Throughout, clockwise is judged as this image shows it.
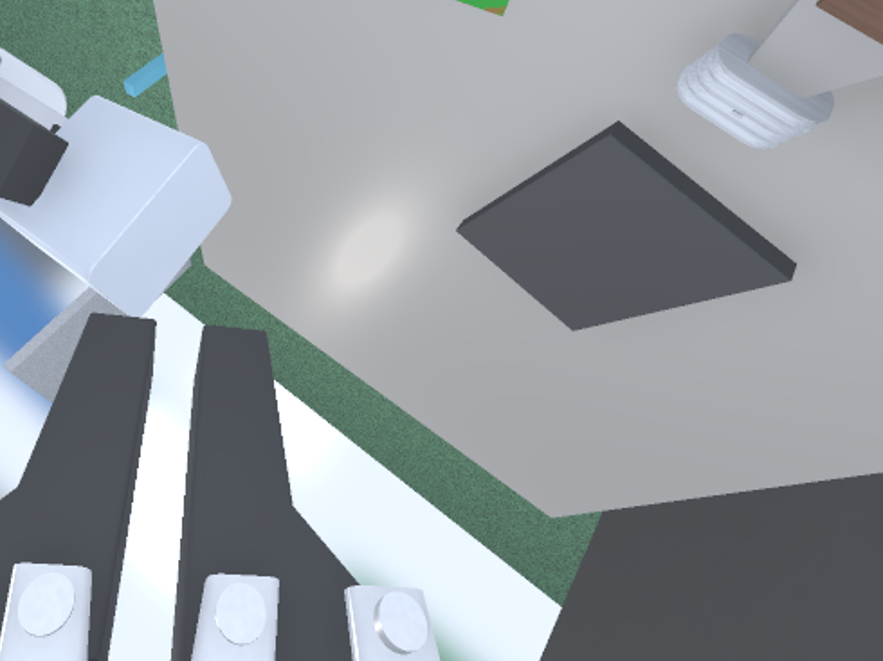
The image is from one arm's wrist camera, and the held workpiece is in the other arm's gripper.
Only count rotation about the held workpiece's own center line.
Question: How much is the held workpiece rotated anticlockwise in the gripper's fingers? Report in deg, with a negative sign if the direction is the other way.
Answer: -20.0
